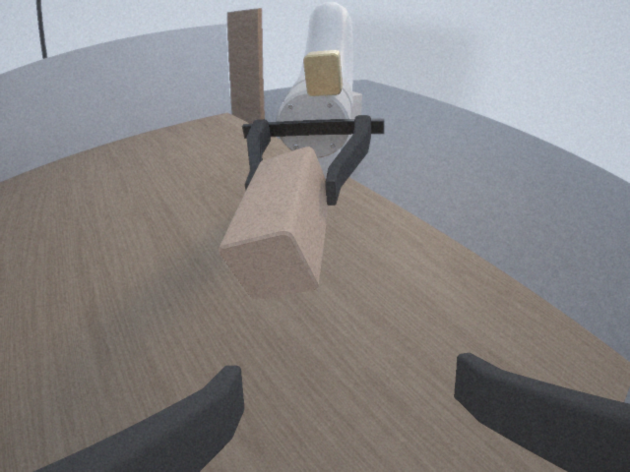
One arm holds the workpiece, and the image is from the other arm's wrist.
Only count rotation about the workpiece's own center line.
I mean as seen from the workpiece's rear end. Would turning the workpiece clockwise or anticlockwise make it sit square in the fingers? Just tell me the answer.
anticlockwise

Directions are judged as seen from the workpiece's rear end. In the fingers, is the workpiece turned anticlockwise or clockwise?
clockwise

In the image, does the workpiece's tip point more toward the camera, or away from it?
toward

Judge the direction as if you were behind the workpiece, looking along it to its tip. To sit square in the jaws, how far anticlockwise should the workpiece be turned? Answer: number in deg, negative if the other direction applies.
16
